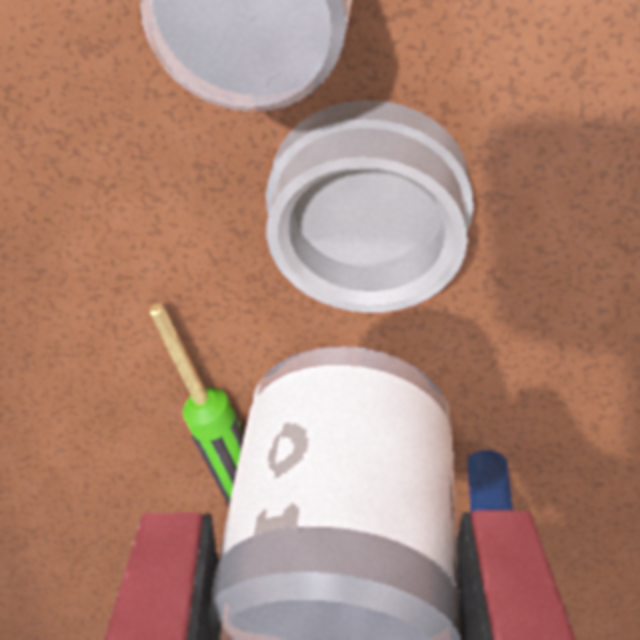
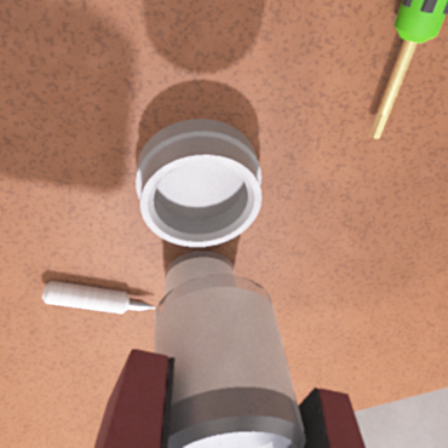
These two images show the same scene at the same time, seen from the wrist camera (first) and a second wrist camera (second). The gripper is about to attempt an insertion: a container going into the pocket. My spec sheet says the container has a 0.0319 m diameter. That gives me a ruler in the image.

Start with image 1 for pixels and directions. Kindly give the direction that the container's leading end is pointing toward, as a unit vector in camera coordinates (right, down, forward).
[0.10, -0.55, 0.83]
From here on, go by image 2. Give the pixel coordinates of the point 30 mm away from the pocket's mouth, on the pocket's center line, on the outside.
x=209, y=272
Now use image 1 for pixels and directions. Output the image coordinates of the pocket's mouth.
x=365, y=240
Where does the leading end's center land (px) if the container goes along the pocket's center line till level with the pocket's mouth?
x=364, y=240
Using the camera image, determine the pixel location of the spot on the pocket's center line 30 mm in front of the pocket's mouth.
x=356, y=349
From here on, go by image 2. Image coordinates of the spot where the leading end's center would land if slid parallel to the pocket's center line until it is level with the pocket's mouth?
x=202, y=204
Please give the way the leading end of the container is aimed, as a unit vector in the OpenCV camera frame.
[-0.11, -0.58, 0.81]
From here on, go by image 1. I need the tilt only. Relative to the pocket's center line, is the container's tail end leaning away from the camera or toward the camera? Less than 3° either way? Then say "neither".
neither
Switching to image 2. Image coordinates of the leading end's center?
x=213, y=307
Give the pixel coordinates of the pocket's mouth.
x=201, y=204
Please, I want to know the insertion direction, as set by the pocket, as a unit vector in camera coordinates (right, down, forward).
[-0.10, -0.58, 0.81]
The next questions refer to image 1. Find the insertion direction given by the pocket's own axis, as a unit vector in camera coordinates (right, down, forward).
[0.10, -0.55, 0.83]
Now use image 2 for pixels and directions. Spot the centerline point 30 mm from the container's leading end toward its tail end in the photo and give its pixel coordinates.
x=227, y=426
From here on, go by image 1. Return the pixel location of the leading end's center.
x=351, y=405
